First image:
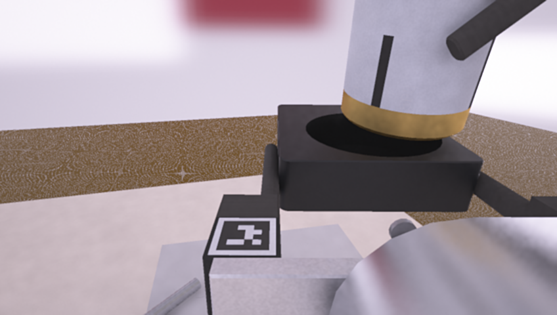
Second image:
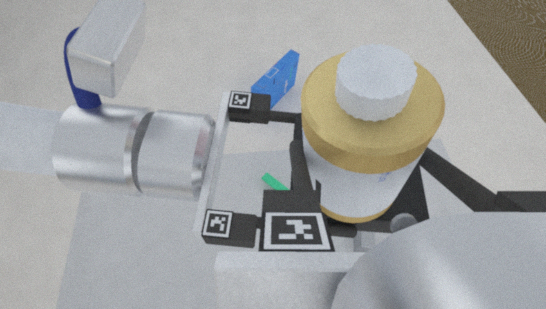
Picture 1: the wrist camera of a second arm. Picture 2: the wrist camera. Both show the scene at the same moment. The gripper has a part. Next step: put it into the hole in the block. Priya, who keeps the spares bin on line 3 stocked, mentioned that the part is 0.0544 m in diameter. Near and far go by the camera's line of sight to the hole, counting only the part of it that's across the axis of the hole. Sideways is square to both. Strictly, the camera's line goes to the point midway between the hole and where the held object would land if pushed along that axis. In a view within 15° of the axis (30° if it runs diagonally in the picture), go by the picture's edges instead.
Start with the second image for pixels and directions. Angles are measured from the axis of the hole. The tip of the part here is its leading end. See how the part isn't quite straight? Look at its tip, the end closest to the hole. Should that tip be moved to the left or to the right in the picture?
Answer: Left
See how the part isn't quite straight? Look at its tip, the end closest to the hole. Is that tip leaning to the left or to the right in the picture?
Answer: Right
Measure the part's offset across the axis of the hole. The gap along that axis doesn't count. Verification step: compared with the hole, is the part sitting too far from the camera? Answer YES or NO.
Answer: NO
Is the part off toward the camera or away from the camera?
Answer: toward the camera
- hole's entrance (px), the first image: (370, 130)
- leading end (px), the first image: (398, 116)
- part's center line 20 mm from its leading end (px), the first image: (408, 74)
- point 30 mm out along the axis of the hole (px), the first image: (379, 65)
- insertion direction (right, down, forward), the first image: [-0.01, 0.91, 0.41]
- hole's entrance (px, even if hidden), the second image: (344, 167)
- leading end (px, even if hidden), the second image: (349, 180)
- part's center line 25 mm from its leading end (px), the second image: (354, 161)
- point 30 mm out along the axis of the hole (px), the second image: (354, 142)
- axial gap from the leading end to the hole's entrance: 7 mm
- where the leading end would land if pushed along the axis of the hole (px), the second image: (347, 185)
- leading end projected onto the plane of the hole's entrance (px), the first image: (396, 129)
